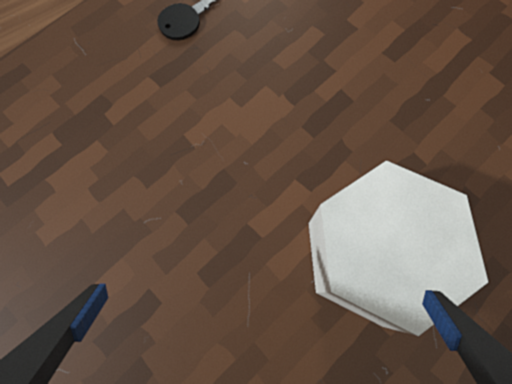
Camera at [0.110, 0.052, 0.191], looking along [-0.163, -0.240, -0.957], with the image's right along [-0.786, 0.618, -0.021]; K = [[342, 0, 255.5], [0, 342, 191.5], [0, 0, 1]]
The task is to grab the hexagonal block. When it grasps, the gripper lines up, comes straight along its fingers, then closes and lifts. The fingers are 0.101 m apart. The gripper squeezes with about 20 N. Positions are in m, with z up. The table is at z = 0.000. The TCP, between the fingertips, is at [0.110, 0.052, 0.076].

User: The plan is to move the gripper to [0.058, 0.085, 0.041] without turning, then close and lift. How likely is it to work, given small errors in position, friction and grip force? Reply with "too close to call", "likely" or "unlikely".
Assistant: too close to call

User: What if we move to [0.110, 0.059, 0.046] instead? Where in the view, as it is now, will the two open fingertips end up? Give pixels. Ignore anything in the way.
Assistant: [149, 305] and [401, 310]

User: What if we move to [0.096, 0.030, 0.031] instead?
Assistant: [150, 235] and [365, 238]

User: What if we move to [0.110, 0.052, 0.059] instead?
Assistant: [127, 290] and [402, 296]
